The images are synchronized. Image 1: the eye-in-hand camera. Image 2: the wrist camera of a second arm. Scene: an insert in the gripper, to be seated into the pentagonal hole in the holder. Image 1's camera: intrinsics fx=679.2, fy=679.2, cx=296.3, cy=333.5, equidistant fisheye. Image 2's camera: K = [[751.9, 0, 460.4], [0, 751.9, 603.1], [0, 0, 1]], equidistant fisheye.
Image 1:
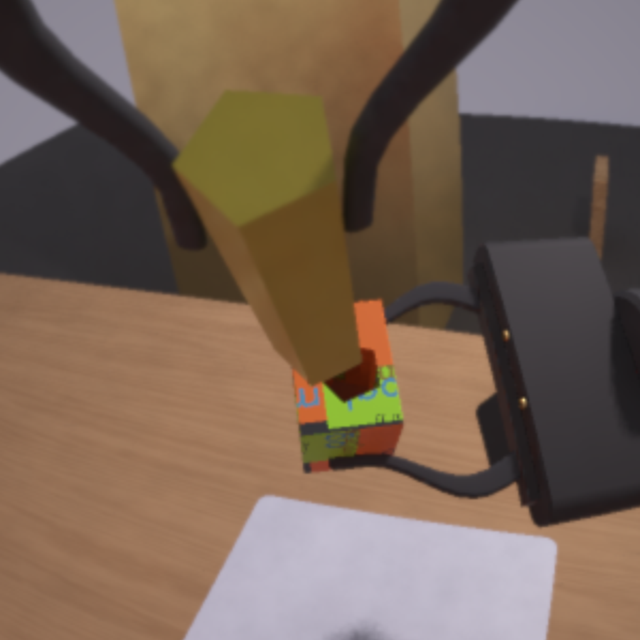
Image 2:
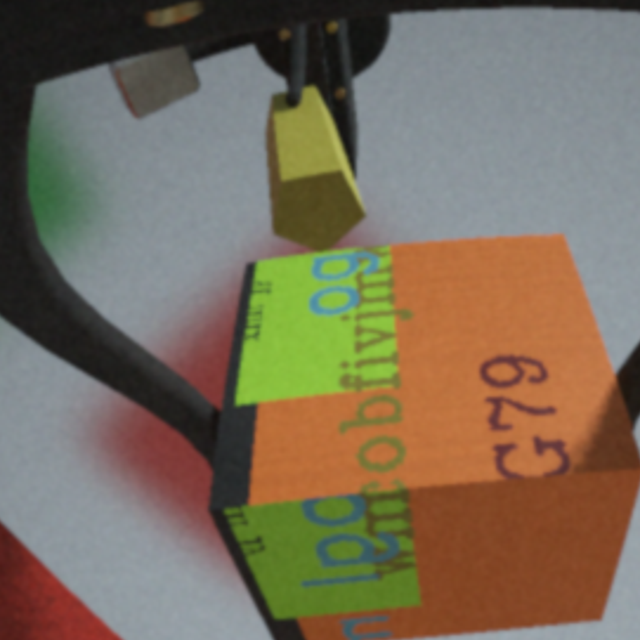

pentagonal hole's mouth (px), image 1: (349, 371)
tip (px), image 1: (320, 341)
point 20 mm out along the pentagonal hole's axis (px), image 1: (351, 350)
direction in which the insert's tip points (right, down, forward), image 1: [0.13, 0.31, 0.94]
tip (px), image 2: (317, 211)
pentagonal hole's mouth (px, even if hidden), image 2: (395, 321)
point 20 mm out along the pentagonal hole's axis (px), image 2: (391, 263)
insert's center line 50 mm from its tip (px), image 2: (305, 155)
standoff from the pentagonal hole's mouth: 71 mm
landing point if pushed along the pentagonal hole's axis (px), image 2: (305, 384)
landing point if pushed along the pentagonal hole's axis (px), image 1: (321, 421)
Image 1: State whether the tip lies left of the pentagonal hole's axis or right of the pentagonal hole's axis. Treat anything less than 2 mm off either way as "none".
left
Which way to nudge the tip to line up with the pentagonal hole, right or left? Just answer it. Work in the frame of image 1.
right
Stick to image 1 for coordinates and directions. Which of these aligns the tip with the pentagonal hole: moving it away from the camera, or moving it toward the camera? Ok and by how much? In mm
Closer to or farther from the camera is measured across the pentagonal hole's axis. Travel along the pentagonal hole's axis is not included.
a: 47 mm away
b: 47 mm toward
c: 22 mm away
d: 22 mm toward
c
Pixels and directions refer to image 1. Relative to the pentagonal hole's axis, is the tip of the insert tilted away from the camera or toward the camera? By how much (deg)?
away, 9°
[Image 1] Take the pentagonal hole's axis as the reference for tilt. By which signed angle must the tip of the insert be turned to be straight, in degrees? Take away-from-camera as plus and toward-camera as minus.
-9°
